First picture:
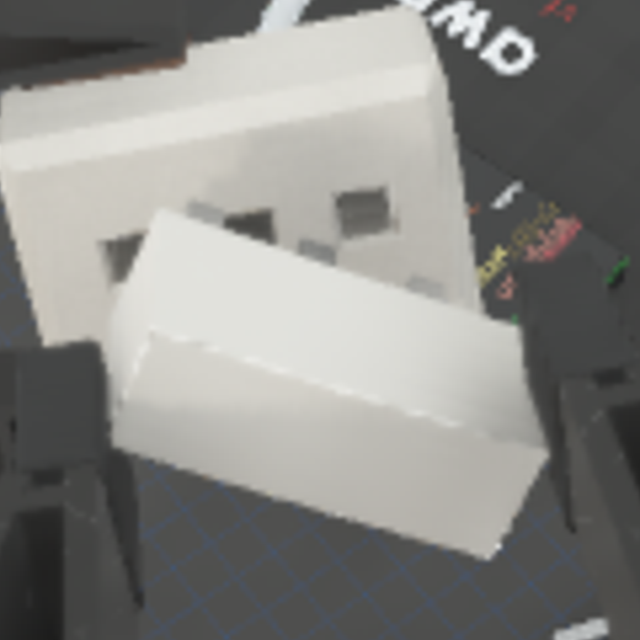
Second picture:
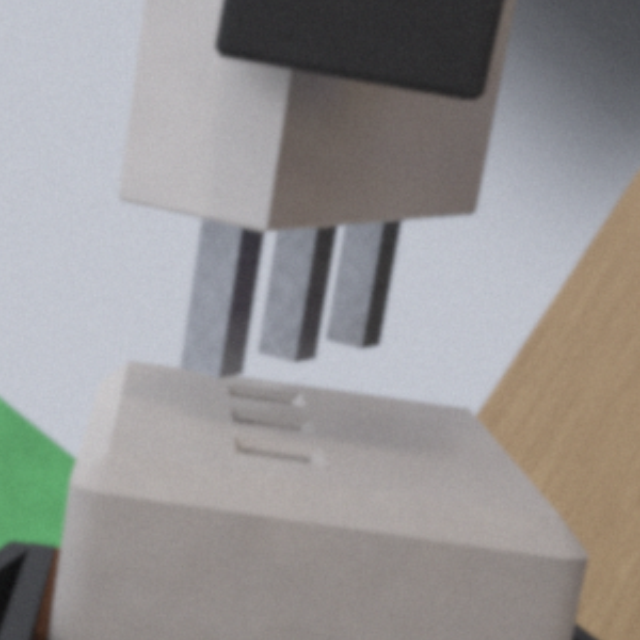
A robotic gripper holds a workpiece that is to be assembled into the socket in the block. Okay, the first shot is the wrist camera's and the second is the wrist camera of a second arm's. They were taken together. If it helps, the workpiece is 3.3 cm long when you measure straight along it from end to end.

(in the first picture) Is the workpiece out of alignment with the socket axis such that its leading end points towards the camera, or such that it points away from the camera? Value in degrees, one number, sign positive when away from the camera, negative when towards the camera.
0
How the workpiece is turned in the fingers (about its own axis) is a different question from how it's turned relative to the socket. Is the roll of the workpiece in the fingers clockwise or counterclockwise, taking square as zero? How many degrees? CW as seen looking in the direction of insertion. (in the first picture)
clockwise, 31°
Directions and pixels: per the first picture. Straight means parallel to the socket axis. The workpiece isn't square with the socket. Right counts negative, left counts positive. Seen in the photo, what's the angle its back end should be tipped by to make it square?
-3°
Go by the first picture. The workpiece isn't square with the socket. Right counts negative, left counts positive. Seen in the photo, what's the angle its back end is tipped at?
3°
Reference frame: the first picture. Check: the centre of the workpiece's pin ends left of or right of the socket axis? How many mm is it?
right, 5.9 mm
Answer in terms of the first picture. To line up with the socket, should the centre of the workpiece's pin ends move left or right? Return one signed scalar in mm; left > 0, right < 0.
5.9
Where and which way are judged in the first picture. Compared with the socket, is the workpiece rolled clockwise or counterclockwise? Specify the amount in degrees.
clockwise, 32°
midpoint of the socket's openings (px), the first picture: [250, 239]
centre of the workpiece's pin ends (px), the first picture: [311, 257]
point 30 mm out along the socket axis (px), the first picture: [273, 403]
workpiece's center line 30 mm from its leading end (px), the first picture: [326, 429]
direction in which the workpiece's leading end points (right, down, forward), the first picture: [-0.11, -0.35, 0.93]
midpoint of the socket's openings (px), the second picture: [272, 420]
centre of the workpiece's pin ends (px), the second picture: [286, 355]
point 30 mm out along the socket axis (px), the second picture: [332, 43]
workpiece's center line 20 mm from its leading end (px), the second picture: [325, 115]
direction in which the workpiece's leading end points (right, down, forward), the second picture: [-0.13, 0.95, 0.27]
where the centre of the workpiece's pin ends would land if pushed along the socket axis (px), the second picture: [278, 408]
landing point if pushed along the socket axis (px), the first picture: [307, 235]
